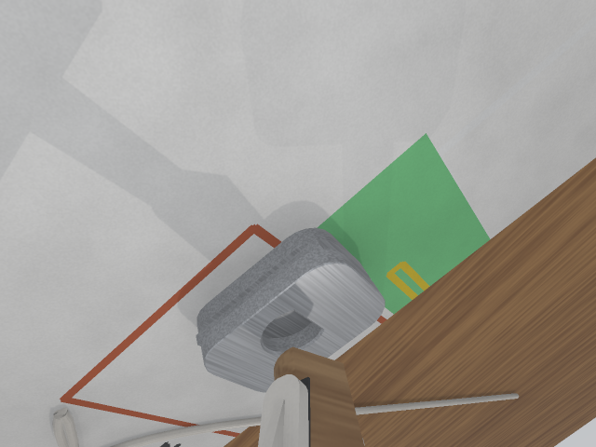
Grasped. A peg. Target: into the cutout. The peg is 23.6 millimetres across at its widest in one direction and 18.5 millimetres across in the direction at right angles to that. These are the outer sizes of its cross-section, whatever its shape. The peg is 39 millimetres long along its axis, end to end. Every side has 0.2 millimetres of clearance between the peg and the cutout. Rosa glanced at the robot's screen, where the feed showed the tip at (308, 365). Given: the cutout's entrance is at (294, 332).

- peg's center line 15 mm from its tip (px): (314, 404)
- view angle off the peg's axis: 48.2 degrees
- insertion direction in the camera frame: [-0.33, -0.59, 0.74]
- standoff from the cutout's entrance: 14.5 mm
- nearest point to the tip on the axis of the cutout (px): (308, 366)
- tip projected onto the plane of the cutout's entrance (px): (294, 332)
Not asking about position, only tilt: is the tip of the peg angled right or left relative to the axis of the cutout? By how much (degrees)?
10.5 degrees right
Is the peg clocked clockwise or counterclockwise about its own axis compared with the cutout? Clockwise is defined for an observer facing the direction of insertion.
counterclockwise
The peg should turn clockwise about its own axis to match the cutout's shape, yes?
yes
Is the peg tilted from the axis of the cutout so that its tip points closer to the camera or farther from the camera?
farther
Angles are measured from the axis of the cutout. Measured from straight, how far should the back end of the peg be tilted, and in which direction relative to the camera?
13.2°, away from the camera
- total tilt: 16.8 degrees
